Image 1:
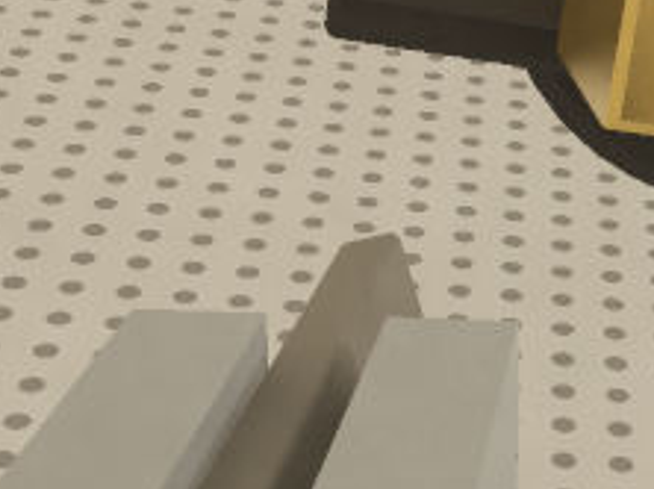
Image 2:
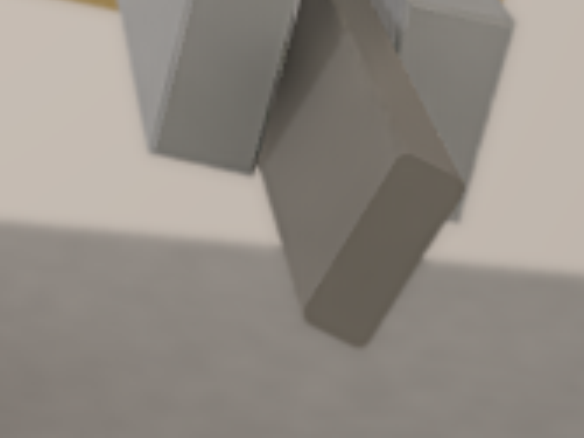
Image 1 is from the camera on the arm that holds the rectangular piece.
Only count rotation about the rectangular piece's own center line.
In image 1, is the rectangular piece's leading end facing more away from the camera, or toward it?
Away
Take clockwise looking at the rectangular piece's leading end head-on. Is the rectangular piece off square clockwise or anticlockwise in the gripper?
Clockwise
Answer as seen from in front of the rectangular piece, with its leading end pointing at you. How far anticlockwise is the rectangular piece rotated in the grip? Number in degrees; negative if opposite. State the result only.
-15
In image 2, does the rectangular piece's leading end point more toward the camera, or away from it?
Toward
